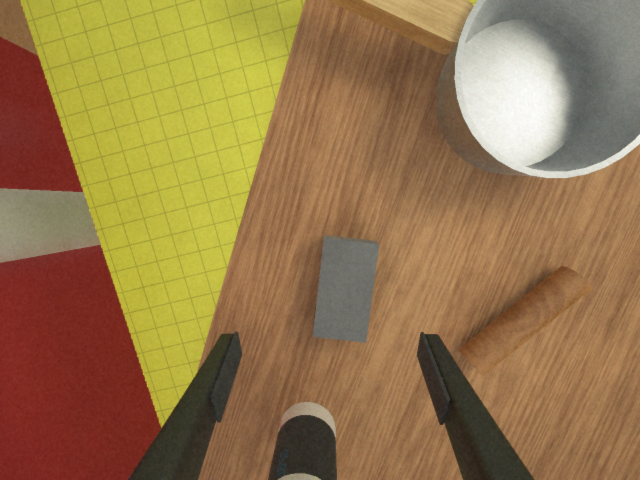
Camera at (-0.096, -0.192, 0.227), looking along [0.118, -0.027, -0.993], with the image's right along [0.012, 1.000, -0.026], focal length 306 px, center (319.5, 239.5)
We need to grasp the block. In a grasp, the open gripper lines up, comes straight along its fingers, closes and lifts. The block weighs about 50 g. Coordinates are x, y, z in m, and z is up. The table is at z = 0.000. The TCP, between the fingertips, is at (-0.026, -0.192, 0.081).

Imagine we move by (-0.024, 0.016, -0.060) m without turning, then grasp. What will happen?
It's held firmly, and lifts cleanly.

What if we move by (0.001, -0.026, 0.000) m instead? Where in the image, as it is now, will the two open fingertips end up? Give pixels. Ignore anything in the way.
(190, 345) and (366, 346)

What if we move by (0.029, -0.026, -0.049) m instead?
(225, 350) and (357, 351)

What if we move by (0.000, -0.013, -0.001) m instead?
(216, 341) and (392, 342)

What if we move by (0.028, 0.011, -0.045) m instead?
(278, 351) and (414, 352)
